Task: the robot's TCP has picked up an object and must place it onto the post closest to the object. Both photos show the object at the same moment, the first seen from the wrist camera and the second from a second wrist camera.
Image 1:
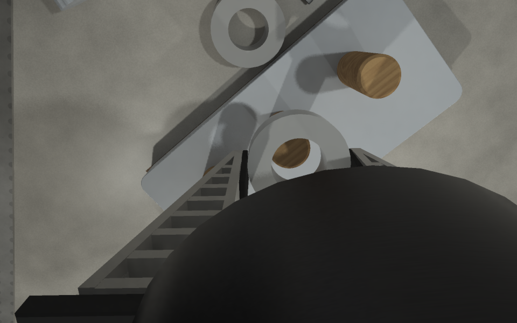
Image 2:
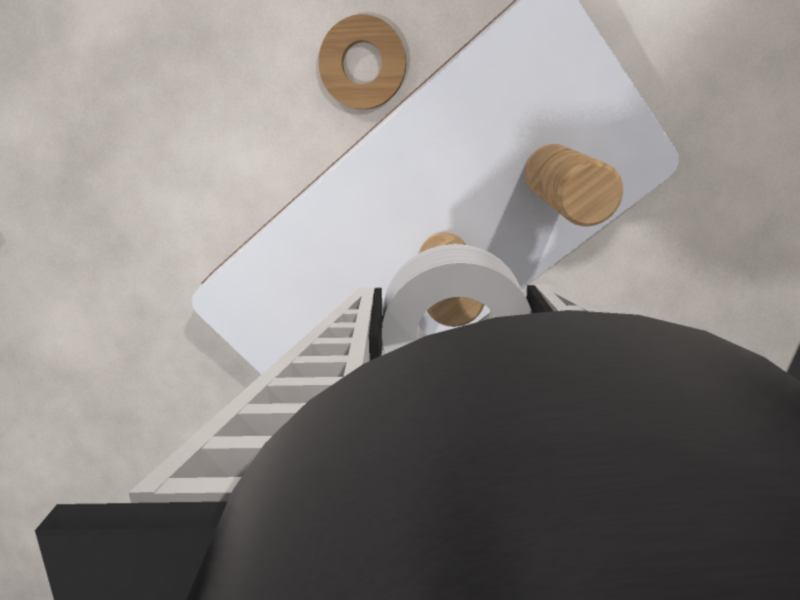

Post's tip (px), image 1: [289, 149]
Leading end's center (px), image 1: [295, 156]
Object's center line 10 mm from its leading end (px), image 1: [297, 161]
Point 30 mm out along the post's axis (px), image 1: [295, 168]
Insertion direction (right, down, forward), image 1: [0.00, -0.30, 0.95]
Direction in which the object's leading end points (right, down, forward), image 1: [0.00, -0.25, 0.97]
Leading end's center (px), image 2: [452, 310]
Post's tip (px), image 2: [455, 300]
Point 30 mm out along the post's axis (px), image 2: [465, 336]
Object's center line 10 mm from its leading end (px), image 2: [455, 324]
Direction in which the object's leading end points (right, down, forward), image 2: [0.00, -0.41, 0.91]
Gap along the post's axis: 10.6 mm
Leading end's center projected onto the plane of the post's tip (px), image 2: [449, 298]
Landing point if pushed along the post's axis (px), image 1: [293, 150]

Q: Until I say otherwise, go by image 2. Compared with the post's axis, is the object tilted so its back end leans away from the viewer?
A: Yes

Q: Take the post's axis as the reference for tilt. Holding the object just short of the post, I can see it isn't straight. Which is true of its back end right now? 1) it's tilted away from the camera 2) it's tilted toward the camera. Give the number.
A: 1

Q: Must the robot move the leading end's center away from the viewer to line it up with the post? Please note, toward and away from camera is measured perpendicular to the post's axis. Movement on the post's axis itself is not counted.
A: Yes
